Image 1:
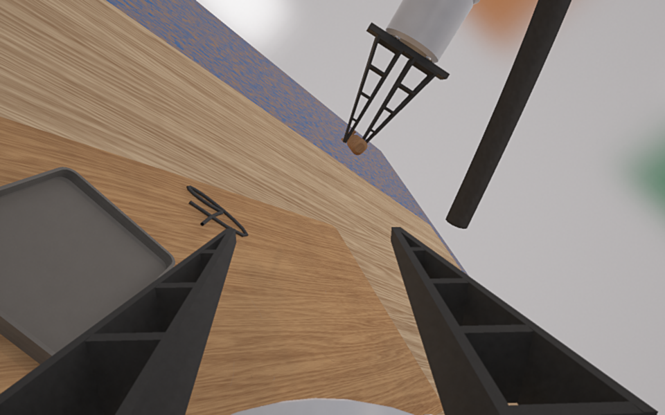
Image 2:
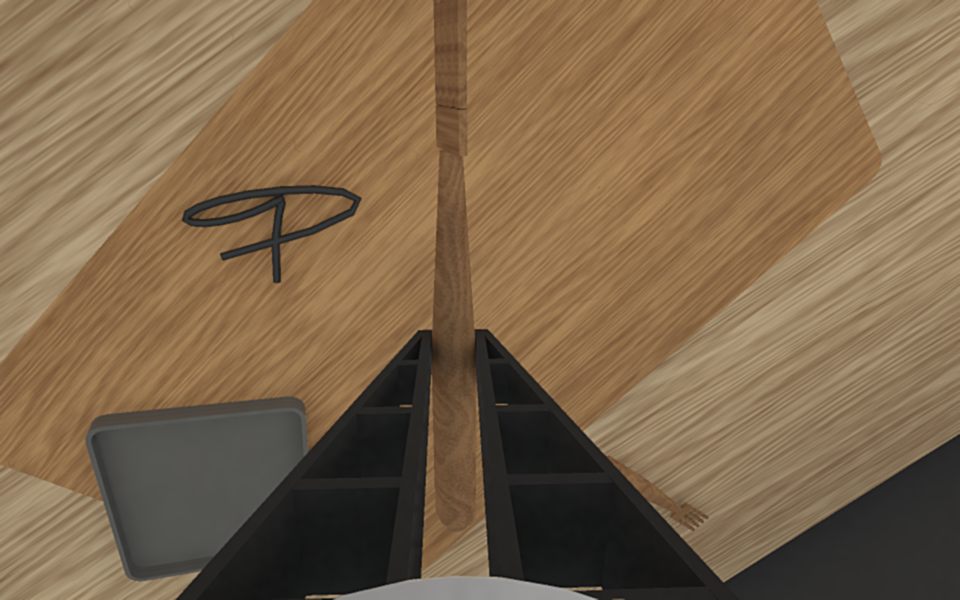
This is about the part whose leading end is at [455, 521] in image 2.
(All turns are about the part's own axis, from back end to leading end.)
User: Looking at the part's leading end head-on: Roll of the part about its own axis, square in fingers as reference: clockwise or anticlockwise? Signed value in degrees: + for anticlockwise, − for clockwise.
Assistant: -17
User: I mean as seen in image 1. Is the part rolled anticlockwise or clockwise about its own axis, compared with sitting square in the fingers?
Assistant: clockwise
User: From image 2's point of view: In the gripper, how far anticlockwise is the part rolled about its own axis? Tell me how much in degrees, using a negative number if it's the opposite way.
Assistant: 17
